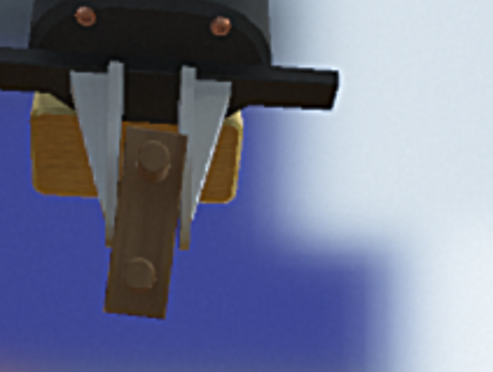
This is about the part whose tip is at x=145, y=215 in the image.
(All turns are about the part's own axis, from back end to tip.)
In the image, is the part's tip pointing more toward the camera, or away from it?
toward
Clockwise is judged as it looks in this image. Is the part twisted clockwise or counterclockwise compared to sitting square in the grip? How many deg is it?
clockwise, 5 deg
